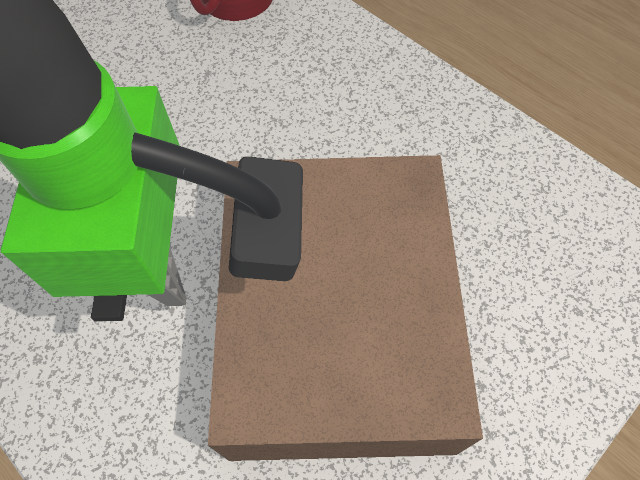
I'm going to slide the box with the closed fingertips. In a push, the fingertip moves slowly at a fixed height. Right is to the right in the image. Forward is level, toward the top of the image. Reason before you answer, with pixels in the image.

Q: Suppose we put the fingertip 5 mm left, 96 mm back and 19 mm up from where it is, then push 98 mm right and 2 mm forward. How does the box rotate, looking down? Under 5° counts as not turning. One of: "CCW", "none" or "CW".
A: Center of mass: (338, 303)
Path: (141, 441) to (306, 436)
Looking along the push, its line passes 95 mm right of the center of mass.
Pushing on the right turns it counterclockwise.
Answer: CCW
